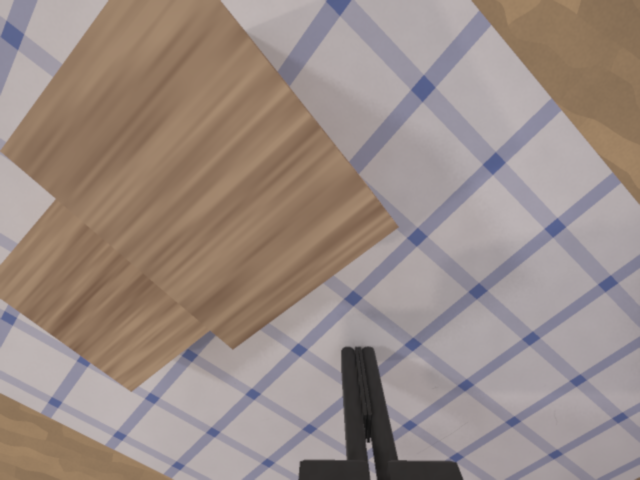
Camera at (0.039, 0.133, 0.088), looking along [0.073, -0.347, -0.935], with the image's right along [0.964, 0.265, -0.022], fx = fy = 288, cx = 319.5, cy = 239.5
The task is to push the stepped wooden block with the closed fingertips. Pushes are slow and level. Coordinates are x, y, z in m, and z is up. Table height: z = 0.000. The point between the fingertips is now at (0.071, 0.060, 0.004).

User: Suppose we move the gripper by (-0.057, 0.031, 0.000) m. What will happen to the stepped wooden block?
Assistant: It slides, and turns clockwise by about 15° (seen from above).
